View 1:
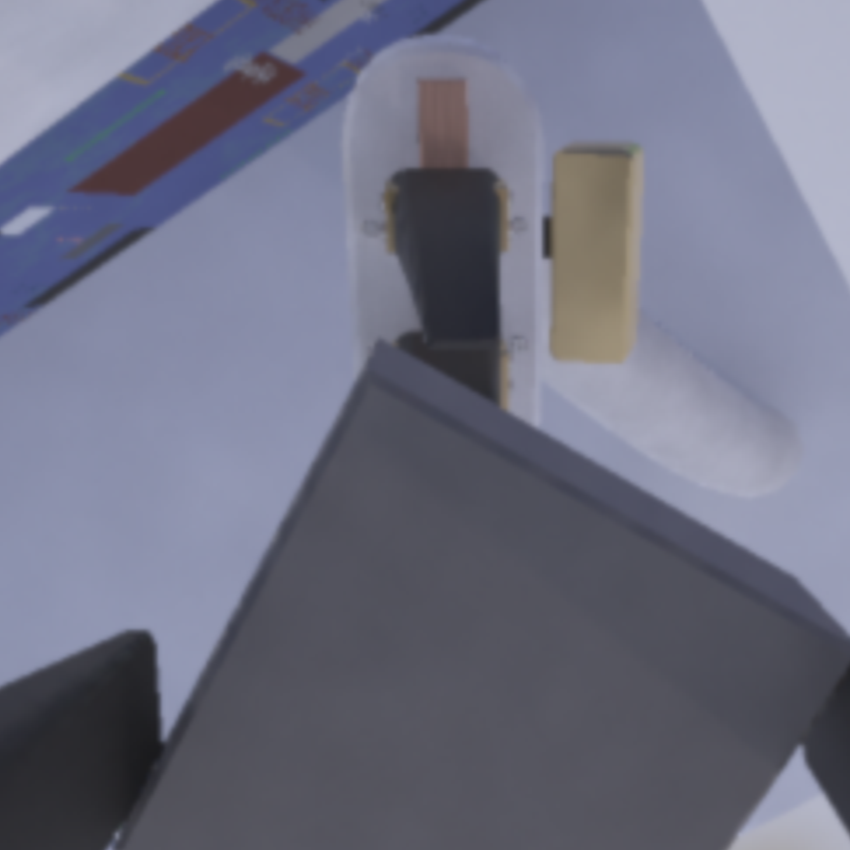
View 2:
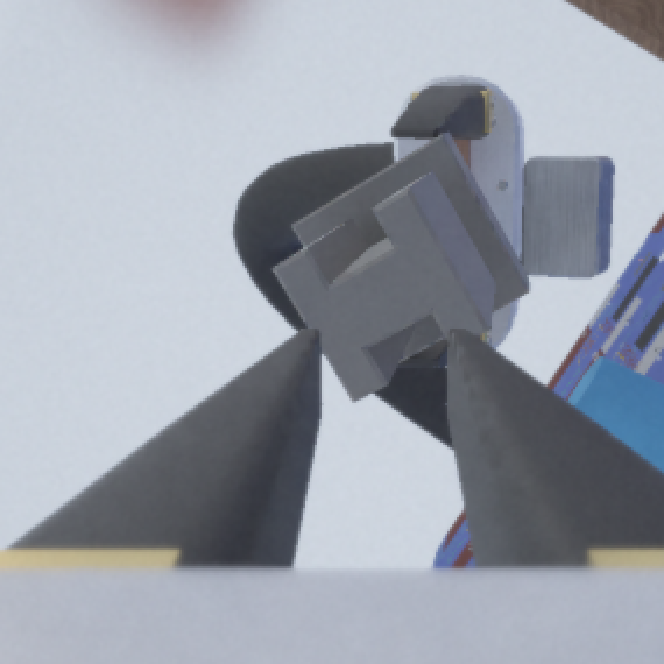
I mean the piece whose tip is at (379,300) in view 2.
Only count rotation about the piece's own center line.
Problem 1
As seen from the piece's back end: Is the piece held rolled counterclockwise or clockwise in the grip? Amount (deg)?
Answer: clockwise, 30°

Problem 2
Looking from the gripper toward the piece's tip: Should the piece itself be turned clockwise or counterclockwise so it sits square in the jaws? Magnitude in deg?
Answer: counterclockwise, 30°

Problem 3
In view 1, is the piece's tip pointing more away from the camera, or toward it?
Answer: away

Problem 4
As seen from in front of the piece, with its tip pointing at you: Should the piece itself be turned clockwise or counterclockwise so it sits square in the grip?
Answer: clockwise

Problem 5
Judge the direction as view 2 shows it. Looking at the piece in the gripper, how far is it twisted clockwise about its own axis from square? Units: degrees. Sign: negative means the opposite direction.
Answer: -30
